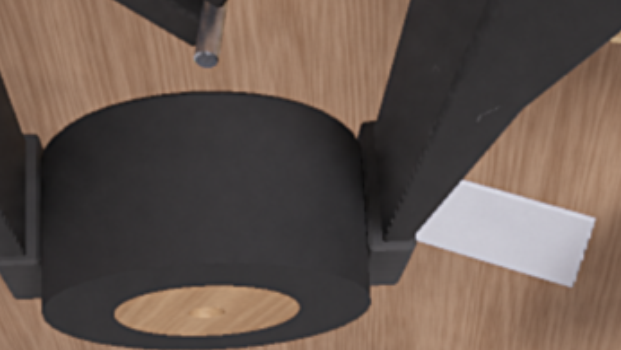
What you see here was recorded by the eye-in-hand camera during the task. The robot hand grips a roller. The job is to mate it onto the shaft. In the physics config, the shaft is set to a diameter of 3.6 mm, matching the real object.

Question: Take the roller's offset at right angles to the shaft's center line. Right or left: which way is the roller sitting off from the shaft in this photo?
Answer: right
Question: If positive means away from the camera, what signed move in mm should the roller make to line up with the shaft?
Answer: +1.3 mm
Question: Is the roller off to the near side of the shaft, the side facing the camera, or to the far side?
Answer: near
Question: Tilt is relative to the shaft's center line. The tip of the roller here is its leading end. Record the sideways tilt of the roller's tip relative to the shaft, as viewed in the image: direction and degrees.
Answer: Left, 10°
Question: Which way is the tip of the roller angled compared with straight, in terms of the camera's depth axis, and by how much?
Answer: Toward the camera, 12°
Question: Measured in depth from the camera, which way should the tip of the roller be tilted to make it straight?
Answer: Away from the camera
